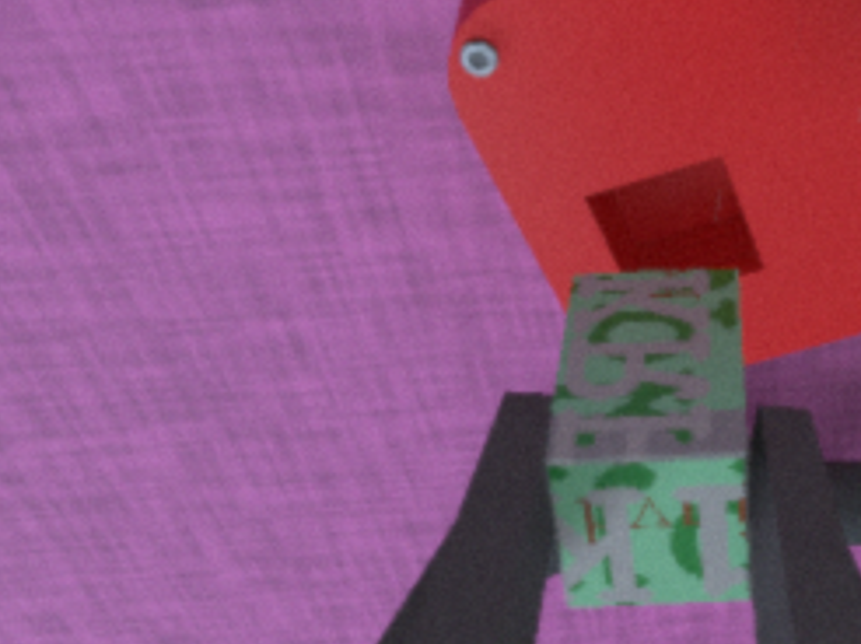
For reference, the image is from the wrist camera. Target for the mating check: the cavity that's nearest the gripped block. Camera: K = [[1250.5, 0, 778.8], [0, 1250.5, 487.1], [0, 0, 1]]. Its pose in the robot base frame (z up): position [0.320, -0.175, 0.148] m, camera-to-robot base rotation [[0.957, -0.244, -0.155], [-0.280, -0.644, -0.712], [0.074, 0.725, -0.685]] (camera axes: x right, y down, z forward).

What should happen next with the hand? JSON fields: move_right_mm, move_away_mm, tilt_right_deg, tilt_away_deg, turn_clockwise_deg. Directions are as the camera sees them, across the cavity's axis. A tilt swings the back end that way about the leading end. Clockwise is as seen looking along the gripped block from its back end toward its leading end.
{"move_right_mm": 2.0, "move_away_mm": 5.9, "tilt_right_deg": 2, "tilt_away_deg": 8, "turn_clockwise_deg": -16}
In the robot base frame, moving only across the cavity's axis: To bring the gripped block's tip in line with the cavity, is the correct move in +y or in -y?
-y
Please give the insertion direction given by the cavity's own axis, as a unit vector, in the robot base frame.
[0.00, 0.00, -1.00]
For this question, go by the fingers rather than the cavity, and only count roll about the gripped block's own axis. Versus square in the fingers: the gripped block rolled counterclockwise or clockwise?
counterclockwise
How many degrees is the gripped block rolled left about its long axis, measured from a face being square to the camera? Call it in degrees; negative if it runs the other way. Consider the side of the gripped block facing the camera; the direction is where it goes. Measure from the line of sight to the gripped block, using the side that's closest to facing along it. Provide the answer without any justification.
6
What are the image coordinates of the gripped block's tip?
(662, 340)
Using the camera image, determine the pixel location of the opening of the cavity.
(677, 234)
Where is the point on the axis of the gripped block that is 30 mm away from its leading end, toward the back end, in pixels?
(653, 525)
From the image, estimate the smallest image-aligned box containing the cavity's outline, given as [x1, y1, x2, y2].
[583, 155, 764, 306]
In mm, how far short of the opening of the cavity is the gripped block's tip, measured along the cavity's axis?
27.2 mm
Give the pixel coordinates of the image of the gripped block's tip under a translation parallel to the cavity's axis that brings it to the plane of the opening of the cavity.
(659, 193)
